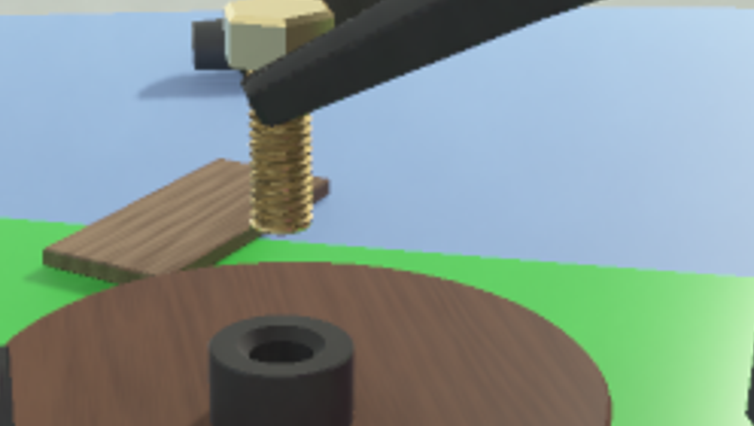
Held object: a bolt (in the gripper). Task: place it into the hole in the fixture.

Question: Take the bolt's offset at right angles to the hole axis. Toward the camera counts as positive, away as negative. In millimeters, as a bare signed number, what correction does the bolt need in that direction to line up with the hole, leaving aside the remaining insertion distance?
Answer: -3.3
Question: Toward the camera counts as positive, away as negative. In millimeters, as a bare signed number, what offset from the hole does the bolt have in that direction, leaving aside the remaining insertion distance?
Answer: 3.3
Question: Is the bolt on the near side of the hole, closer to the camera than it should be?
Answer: Yes
